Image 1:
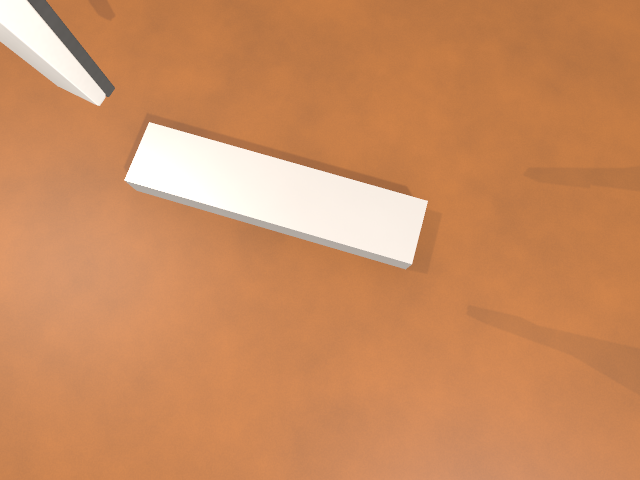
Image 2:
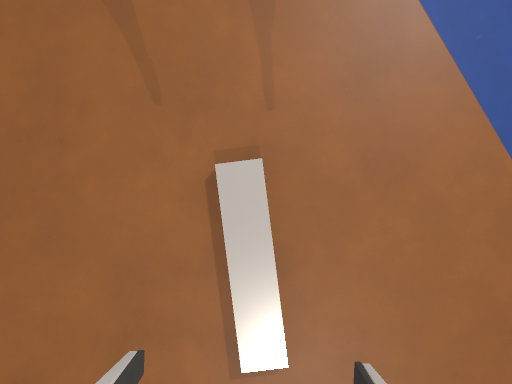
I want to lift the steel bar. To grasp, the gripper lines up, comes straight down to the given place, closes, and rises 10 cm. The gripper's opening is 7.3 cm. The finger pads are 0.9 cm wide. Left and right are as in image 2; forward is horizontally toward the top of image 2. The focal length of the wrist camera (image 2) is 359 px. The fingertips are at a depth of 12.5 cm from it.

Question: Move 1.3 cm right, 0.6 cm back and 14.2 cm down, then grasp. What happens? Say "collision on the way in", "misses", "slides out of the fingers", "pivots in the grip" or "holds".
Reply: misses

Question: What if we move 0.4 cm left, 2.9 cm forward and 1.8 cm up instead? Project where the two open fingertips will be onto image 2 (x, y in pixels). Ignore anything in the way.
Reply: (113, 294) and (357, 306)

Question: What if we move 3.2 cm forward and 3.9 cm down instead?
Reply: (171, 252) and (331, 260)
